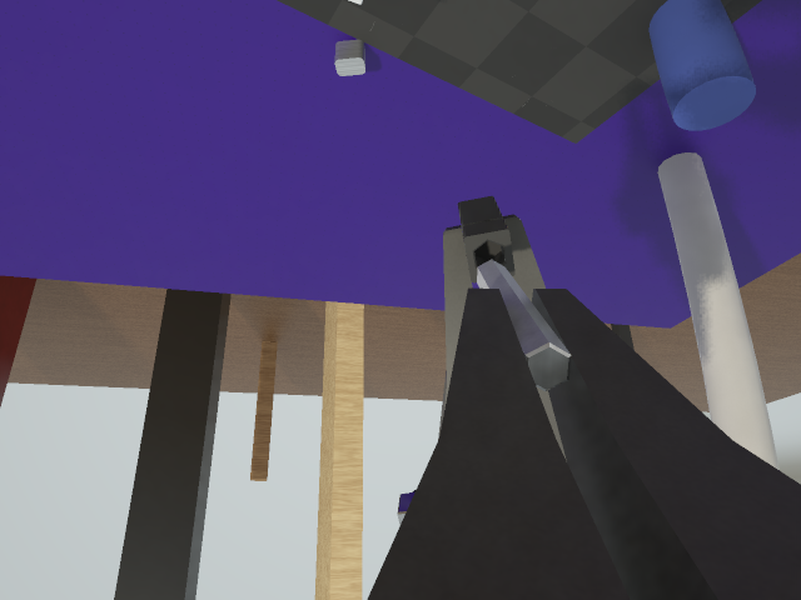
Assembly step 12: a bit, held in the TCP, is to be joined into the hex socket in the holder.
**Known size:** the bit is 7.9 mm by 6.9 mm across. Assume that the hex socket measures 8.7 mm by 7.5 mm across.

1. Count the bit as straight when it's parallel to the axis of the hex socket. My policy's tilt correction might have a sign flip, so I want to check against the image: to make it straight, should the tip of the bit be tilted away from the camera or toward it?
The tip should be tilted toward the camera.

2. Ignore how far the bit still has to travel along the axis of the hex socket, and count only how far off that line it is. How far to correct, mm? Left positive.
-1 mm

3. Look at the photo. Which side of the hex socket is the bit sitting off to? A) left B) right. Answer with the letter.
A

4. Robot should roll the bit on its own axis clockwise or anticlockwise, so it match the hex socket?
anticlockwise

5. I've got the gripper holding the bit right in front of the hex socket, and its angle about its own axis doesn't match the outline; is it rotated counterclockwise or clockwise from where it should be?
It's rotated 11.6° clockwise from where it should be.

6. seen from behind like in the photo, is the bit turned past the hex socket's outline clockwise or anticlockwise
clockwise

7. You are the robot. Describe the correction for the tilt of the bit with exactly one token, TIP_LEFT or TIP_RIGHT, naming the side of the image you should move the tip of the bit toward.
TIP_RIGHT

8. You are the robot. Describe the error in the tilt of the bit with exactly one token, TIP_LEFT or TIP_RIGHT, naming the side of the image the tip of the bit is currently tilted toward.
TIP_LEFT

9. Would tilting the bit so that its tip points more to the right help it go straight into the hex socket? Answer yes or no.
yes

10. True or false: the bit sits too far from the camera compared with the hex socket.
True
